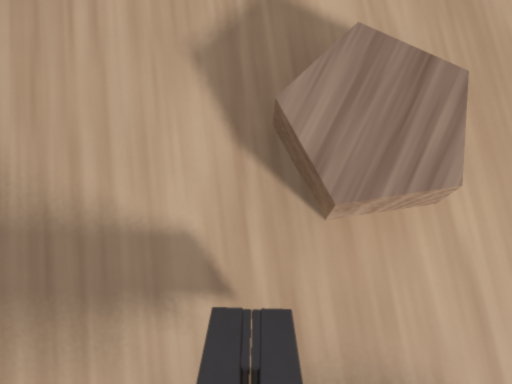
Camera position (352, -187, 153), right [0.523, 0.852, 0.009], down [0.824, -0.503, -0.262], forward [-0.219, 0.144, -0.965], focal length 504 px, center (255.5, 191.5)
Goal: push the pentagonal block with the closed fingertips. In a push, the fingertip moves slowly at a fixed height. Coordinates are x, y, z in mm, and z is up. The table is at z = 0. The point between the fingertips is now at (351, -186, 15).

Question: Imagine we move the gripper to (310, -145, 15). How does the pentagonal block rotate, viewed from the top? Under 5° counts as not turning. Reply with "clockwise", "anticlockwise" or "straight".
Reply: clockwise
